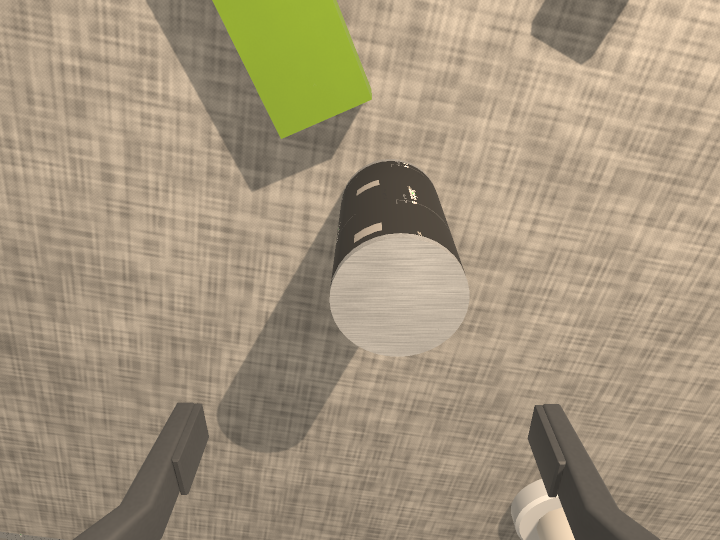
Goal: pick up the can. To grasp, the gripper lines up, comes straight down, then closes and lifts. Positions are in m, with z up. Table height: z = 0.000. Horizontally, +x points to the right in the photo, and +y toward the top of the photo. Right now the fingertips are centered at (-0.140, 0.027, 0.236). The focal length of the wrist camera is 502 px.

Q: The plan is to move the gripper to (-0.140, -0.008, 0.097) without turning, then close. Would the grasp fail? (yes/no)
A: yes

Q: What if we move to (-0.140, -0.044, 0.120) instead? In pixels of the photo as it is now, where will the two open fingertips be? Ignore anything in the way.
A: (290, 352) and (442, 352)

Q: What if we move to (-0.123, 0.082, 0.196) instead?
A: (286, 144) and (591, 143)
